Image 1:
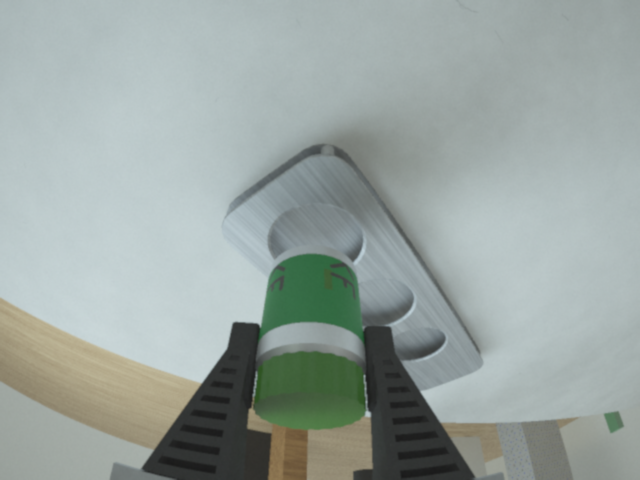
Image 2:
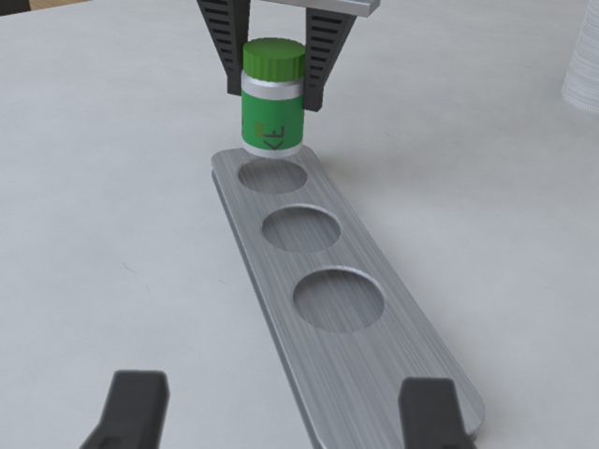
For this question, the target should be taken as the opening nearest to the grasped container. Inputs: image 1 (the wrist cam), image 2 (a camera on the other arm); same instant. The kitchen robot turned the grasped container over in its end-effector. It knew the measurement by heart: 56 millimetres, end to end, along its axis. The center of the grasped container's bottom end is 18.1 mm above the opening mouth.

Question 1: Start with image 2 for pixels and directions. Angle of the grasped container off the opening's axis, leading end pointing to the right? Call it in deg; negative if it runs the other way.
0
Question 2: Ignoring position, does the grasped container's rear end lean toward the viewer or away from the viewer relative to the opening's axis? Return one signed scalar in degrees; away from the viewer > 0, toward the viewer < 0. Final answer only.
0
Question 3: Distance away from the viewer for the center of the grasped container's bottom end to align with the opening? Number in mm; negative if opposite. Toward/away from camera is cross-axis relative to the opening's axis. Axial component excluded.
-0.4
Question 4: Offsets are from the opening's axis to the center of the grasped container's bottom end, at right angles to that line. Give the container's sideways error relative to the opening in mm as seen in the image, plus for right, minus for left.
-1.0 mm
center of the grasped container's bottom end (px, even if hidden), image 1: (313, 274)
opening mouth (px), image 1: (316, 244)
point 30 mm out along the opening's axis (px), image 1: (315, 298)
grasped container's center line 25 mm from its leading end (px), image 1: (311, 327)
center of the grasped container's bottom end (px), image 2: (272, 146)
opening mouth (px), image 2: (273, 174)
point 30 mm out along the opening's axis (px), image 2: (274, 127)
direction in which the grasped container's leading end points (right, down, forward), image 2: [-0.06, 0.81, 0.58]
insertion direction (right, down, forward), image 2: [-0.05, 0.81, 0.58]
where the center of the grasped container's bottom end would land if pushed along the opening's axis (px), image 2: (271, 173)
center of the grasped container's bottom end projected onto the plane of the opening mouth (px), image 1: (314, 244)
